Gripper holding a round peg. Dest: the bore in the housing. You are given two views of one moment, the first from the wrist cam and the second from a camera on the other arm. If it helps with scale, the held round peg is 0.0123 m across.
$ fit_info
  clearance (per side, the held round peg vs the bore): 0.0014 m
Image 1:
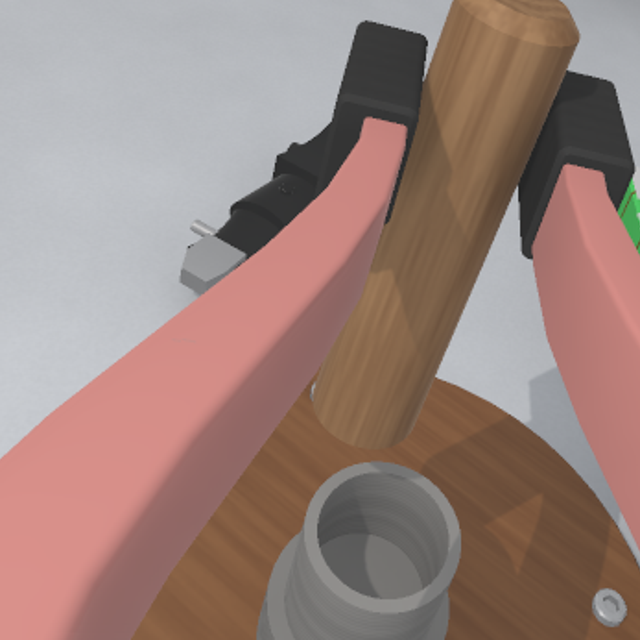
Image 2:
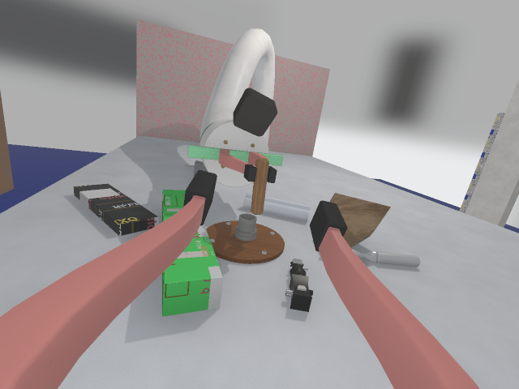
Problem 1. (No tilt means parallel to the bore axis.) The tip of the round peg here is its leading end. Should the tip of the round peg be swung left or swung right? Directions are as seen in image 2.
It should be swung left.
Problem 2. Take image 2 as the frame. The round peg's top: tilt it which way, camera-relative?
Away from the camera.
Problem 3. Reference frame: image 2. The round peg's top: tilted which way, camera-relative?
Toward the camera.
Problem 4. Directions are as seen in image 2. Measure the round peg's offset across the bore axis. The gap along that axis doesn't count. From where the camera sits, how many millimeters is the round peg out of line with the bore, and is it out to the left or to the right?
7.9 mm, to the right
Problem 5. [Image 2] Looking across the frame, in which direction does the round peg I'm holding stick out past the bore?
To the right.
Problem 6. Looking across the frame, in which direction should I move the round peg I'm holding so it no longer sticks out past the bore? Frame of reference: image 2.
To the left.
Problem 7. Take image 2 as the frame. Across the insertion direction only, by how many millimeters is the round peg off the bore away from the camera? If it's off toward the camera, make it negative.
-6.1 mm
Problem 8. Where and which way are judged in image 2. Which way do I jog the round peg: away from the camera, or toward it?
away
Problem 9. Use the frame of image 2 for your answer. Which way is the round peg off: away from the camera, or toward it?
toward
